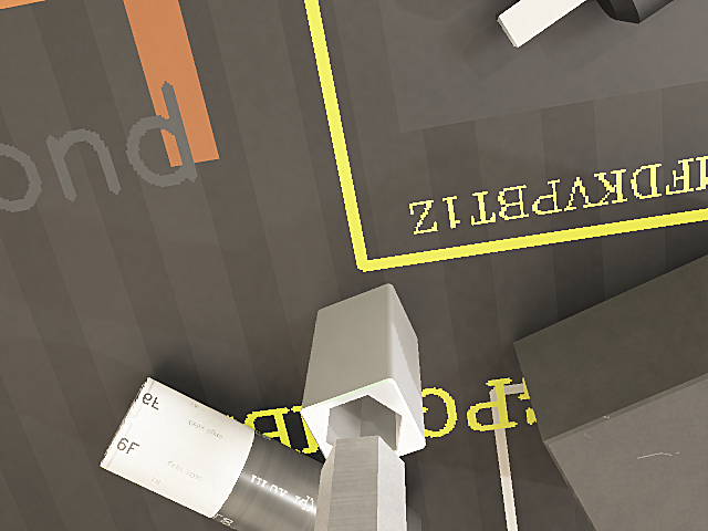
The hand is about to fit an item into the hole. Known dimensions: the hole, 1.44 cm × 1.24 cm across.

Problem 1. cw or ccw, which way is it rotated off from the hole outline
cw
